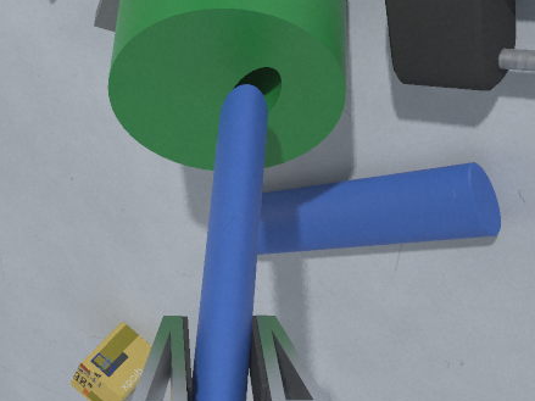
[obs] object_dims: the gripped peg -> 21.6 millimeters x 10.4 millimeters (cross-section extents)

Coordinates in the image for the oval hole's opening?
[252, 99]

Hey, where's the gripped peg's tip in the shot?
[243, 117]

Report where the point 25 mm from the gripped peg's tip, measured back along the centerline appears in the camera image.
[235, 211]

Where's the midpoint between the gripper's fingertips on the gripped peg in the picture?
[218, 338]

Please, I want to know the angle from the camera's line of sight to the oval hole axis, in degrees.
49°

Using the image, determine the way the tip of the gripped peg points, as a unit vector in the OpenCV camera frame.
[0.11, -0.89, 0.45]

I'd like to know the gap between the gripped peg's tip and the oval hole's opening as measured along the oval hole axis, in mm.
10.7 mm

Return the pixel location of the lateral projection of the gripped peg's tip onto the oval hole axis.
[250, 136]

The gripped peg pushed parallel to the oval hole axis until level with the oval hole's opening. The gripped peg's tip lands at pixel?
[245, 79]

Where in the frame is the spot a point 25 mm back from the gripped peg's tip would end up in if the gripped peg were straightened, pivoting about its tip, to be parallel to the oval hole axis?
[237, 212]

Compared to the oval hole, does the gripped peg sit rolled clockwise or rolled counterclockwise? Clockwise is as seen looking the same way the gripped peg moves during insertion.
counterclockwise

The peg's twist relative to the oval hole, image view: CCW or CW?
CCW

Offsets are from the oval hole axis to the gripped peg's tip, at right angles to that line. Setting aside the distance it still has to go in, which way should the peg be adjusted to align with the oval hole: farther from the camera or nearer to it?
Farther

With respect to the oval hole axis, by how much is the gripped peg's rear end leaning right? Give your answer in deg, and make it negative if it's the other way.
-1

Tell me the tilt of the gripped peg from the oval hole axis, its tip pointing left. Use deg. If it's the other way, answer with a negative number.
-1

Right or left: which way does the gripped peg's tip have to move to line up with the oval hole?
right

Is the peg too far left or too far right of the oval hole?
left

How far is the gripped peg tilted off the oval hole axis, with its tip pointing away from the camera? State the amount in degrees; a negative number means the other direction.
+1

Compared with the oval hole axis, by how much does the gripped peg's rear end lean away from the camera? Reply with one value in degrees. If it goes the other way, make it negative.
-1
